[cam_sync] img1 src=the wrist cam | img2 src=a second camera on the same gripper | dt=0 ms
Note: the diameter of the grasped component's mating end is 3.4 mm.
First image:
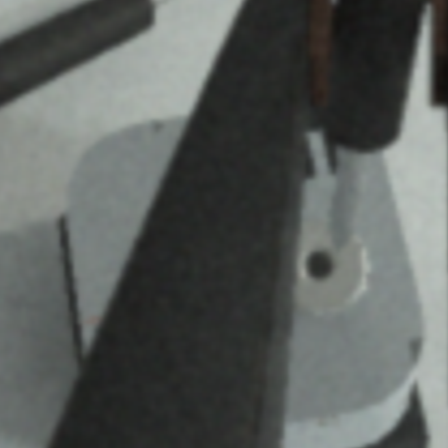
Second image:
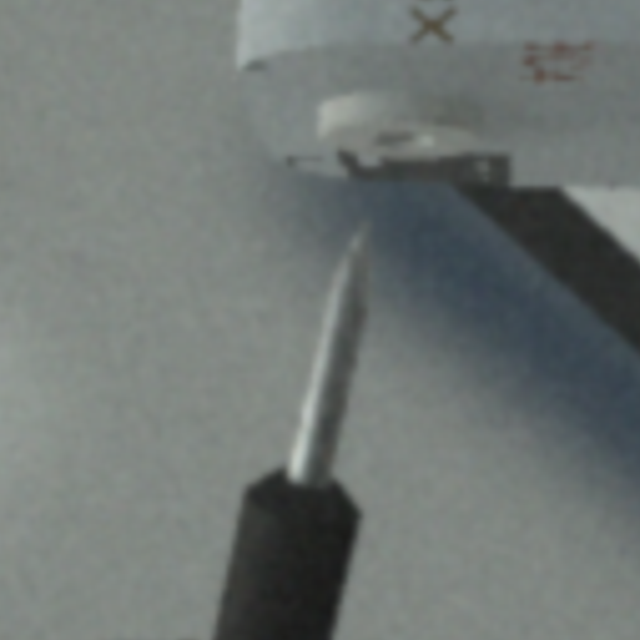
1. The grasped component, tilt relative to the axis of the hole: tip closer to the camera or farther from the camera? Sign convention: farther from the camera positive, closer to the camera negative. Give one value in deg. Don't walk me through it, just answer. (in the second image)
-21
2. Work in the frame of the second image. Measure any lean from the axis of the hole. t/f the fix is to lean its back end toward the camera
true
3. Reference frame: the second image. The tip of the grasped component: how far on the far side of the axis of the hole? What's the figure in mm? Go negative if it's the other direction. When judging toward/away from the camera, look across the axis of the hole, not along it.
-0.9
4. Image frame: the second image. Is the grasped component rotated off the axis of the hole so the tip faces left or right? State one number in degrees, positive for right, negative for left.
9
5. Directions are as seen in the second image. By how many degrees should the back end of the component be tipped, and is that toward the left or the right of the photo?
9°, toward the right.
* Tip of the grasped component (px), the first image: (337, 252)
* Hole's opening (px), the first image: (318, 264)
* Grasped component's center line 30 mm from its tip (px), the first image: (367, 79)
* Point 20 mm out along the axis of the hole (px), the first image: (319, 212)
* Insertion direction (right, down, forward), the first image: [0.08, 0.46, 0.89]
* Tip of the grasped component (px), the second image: (365, 221)
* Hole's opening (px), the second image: (401, 141)
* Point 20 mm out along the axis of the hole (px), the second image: (383, 401)
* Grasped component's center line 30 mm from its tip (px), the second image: (285, 580)
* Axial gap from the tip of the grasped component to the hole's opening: 6.5 mm
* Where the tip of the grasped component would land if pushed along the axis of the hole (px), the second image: (371, 137)
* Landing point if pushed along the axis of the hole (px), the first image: (336, 268)
